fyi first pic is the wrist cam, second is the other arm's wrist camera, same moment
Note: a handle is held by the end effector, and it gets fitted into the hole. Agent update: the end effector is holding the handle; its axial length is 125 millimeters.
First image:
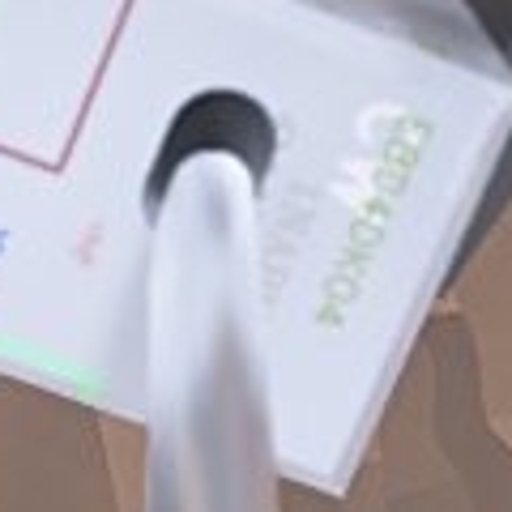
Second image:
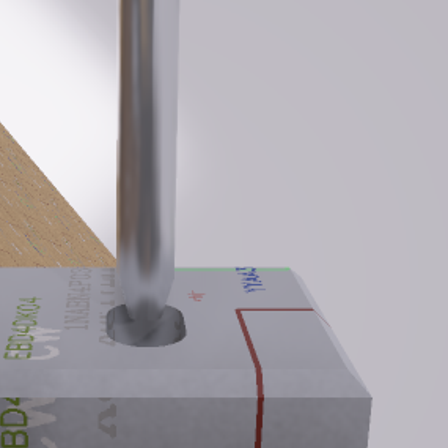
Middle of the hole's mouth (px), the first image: (209, 170)
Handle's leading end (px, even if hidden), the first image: (200, 195)
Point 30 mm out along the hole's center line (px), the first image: (239, 325)
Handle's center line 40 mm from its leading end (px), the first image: (210, 486)
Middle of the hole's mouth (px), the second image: (145, 323)
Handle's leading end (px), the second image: (144, 312)
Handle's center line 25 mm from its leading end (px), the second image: (147, 41)
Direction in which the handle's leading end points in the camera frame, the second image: [0.00, 0.97, 0.24]
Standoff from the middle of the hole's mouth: 0 mm
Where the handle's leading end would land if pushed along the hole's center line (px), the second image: (144, 316)
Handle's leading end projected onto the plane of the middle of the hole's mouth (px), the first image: (200, 193)

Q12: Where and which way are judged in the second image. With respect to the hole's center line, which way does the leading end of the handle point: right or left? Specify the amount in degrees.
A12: 0°

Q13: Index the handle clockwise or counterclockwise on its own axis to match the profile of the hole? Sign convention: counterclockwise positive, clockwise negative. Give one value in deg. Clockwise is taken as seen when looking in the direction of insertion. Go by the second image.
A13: -4

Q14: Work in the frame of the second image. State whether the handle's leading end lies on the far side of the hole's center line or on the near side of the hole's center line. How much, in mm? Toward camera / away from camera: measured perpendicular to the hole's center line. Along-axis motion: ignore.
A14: Far side, 2 mm

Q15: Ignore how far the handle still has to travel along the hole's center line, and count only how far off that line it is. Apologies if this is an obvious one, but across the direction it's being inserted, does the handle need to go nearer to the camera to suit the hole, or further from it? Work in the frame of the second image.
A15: nearer

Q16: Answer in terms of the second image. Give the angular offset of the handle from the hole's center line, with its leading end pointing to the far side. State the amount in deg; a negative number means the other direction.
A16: -5

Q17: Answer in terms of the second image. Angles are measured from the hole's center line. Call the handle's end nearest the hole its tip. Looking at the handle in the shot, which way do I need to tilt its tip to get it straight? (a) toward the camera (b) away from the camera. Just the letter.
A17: b
